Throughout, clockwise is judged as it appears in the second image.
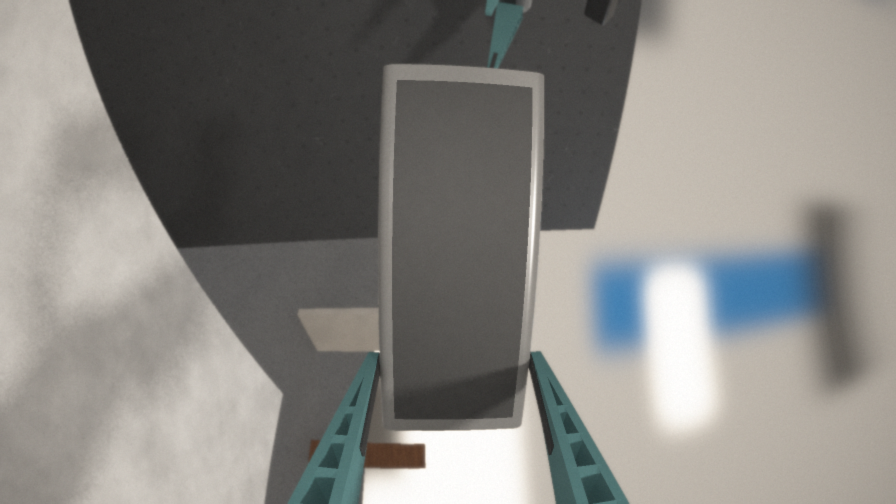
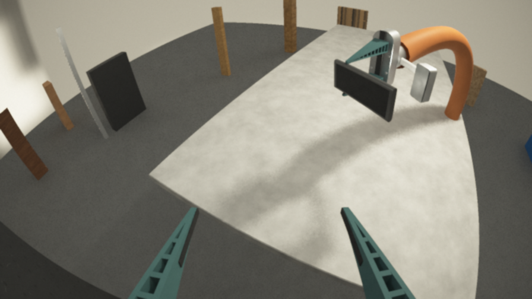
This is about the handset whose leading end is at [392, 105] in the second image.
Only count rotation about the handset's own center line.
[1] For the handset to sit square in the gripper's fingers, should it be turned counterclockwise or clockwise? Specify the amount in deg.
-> 4 degrees clockwise
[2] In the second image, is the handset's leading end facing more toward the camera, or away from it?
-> toward
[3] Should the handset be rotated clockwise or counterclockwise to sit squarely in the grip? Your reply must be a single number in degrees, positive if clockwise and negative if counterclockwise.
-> 4
